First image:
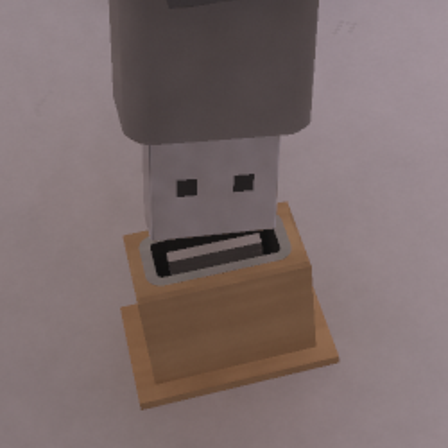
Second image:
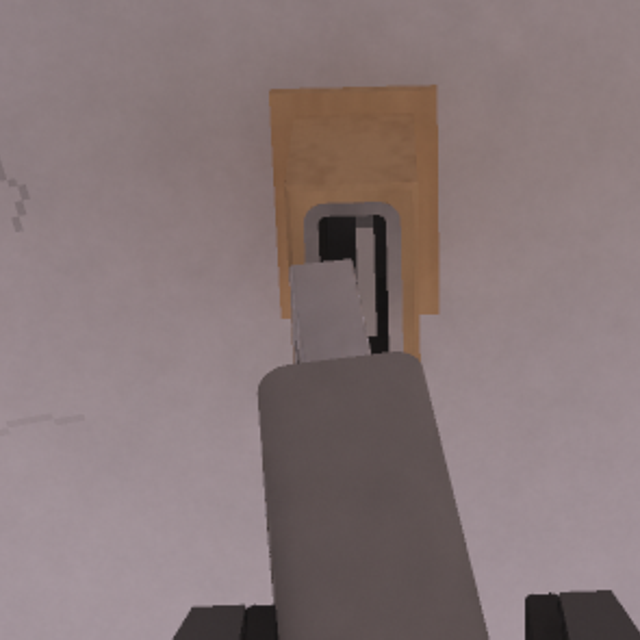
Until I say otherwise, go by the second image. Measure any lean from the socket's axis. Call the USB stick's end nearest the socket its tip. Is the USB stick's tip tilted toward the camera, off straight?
Yes.
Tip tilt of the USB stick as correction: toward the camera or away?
As correction, the tip should be tilted 7.5° away from the camera.
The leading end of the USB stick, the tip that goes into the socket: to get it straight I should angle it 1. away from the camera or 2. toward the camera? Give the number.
1
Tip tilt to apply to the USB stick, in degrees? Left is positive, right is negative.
-8.5°
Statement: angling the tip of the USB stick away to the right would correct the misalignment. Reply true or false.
true
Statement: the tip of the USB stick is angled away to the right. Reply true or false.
false
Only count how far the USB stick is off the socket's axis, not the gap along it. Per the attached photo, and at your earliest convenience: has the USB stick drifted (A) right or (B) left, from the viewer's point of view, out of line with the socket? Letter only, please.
B
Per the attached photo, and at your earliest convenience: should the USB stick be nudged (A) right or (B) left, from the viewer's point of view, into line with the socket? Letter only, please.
A
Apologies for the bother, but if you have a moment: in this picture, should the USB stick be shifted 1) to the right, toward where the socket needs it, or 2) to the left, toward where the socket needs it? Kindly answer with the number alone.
1
